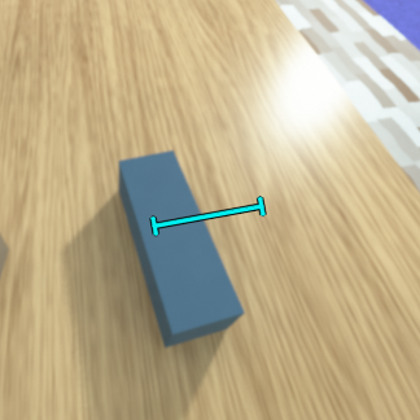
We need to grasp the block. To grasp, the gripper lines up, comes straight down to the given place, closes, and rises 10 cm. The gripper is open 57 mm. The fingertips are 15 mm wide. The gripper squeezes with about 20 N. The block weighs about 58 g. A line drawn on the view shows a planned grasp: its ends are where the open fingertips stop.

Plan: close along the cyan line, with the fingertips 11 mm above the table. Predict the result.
A finger hits the block on the way in.
